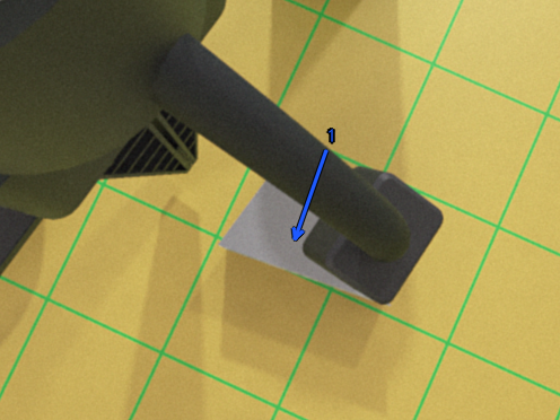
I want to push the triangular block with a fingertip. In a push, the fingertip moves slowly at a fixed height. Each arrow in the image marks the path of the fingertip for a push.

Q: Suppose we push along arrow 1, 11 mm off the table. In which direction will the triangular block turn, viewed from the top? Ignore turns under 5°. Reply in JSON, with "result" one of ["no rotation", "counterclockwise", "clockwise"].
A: {"result": "counterclockwise"}
